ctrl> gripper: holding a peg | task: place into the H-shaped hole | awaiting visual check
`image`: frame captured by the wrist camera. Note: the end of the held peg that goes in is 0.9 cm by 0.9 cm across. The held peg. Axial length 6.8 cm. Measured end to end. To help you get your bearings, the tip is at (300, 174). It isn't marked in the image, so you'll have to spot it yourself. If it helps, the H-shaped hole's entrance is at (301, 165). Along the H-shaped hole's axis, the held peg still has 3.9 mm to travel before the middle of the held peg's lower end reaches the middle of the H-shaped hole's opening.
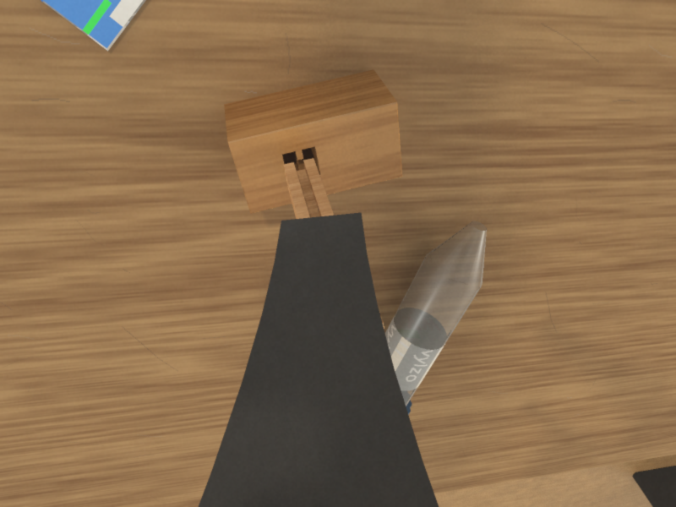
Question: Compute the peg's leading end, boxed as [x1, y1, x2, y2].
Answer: [284, 158, 317, 189]
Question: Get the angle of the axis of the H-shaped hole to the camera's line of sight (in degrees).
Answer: 31°
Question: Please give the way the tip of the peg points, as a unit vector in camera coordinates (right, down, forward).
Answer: [-0.20, -0.64, 0.74]
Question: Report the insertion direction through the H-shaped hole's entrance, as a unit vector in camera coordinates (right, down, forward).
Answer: [-0.19, -0.62, 0.76]
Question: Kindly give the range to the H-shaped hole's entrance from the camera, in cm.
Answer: 15.8 cm
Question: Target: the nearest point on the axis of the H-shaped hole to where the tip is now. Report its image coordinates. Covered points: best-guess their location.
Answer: (303, 171)
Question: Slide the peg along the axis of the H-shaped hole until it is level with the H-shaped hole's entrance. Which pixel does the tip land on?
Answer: (298, 167)
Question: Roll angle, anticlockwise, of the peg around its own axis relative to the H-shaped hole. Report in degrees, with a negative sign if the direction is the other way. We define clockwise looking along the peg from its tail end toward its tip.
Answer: -2
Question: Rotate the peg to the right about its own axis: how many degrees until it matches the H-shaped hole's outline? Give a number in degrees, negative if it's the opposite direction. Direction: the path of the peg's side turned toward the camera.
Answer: -2
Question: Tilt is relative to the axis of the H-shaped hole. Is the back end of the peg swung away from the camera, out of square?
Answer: Yes
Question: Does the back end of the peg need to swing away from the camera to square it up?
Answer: No
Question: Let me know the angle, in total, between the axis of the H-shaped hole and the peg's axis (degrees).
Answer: 2°
